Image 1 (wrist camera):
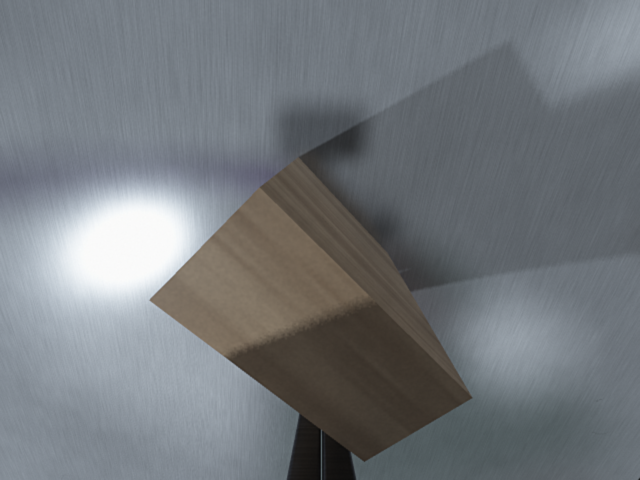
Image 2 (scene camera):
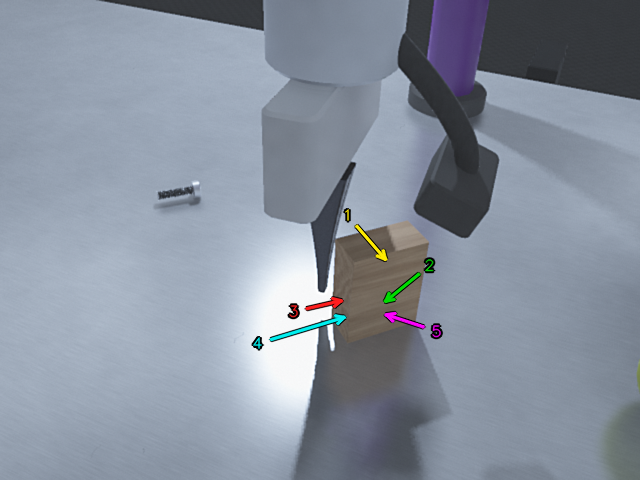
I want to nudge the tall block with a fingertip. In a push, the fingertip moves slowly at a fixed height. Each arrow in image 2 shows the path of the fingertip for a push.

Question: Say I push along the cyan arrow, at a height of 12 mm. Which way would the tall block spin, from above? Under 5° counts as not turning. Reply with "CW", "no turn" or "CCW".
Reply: no turn
